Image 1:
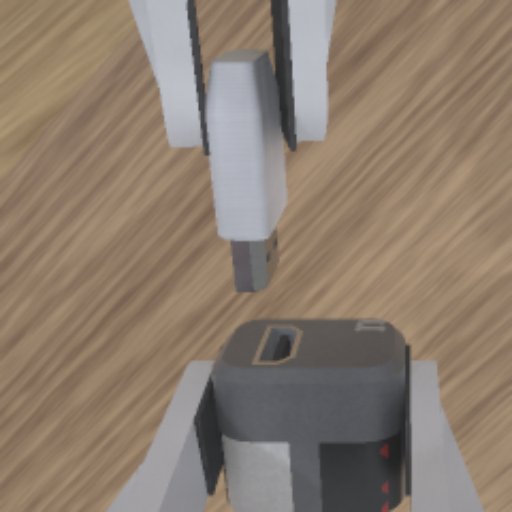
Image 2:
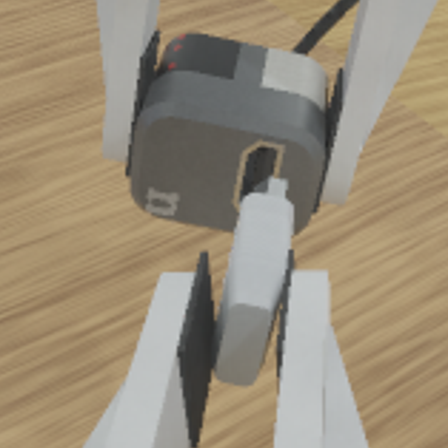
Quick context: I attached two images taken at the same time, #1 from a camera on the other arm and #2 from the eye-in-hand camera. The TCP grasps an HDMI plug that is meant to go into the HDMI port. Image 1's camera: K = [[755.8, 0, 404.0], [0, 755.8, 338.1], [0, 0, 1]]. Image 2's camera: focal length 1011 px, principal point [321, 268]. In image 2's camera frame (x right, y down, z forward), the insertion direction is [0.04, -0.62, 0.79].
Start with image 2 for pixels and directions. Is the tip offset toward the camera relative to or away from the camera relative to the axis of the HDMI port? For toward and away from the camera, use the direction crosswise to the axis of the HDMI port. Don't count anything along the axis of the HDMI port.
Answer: Toward
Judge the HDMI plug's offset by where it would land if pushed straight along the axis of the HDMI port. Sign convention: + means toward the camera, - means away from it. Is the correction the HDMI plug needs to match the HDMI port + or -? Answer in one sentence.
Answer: The correction is -.
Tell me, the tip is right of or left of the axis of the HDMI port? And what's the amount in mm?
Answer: 2 mm right
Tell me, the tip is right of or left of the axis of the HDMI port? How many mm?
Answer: 2 mm right
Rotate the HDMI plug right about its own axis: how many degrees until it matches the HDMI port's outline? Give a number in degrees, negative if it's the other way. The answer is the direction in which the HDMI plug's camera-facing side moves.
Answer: -1
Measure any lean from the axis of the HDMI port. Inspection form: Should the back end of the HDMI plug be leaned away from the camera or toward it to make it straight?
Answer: The back end should be leaned 4° away from the camera.
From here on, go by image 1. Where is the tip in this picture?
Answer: [259, 274]
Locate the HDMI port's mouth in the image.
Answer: [279, 343]
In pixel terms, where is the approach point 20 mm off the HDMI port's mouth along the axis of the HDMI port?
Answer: [271, 228]
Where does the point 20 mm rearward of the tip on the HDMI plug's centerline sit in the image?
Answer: [248, 148]
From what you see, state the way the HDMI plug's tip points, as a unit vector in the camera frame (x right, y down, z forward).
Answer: [-0.01, 0.88, 0.47]
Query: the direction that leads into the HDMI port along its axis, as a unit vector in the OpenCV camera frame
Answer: [0.00, 0.91, 0.41]
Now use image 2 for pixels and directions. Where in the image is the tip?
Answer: [263, 215]
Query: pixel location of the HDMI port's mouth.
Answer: [256, 181]
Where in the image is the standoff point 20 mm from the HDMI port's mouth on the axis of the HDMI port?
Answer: [244, 253]
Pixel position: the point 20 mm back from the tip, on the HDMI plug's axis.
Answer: [251, 289]
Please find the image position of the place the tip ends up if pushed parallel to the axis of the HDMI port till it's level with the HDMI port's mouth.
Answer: [270, 168]
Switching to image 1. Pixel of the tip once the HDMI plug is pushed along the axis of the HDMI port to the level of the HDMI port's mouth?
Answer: [266, 351]
